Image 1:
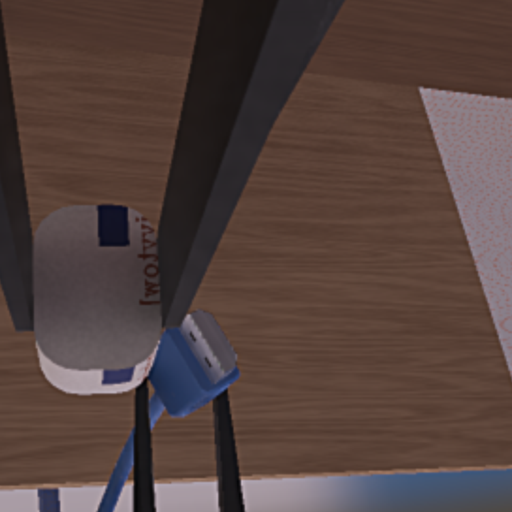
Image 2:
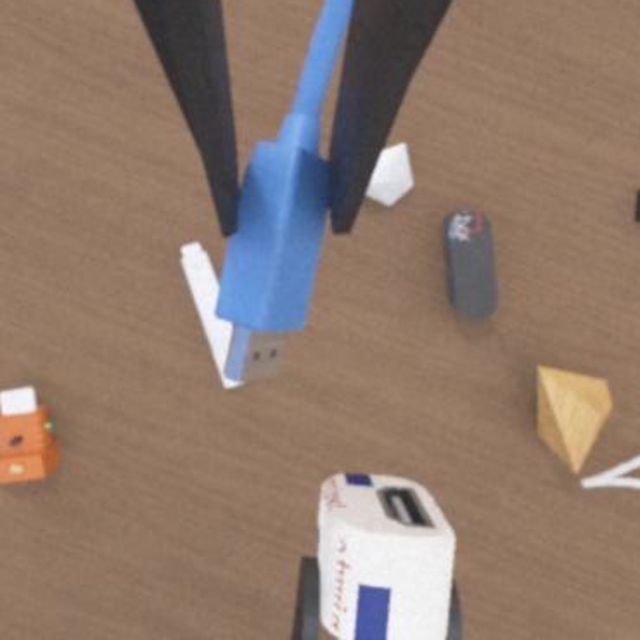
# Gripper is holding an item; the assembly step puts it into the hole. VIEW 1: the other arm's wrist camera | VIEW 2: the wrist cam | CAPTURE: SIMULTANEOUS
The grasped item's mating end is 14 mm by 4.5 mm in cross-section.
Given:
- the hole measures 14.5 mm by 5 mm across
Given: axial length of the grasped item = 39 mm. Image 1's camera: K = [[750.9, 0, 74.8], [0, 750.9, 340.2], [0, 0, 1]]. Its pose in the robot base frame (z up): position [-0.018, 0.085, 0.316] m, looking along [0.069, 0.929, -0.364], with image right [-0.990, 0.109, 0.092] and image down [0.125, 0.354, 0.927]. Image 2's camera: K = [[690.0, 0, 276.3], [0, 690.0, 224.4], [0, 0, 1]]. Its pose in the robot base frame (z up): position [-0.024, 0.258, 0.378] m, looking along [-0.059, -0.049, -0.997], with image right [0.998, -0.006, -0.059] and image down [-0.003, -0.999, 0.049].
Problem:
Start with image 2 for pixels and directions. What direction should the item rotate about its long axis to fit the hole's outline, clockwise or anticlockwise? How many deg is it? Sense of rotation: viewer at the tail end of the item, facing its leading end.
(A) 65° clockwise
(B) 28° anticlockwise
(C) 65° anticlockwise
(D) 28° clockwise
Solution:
B
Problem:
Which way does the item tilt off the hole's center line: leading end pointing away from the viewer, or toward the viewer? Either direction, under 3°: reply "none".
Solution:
none
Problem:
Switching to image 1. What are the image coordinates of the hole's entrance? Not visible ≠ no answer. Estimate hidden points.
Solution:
(78, 323)
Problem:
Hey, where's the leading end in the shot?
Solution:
(215, 338)
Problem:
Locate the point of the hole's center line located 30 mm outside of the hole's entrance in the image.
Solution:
(79, 369)
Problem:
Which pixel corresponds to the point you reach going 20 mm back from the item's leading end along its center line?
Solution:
(190, 365)
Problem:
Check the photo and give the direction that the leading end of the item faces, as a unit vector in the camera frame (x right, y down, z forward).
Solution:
[0.11, -0.30, -0.95]
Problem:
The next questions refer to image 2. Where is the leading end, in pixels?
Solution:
(248, 375)
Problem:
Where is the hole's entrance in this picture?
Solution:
(402, 505)
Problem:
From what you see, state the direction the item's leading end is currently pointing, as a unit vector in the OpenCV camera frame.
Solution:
[-0.21, 0.98, -0.02]
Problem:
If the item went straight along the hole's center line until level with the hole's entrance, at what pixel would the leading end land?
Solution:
(237, 485)
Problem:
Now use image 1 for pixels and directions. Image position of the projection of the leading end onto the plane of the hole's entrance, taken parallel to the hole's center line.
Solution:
(233, 306)
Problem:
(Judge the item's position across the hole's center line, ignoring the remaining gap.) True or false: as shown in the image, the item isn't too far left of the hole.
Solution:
True
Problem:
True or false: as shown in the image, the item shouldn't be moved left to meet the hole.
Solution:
False
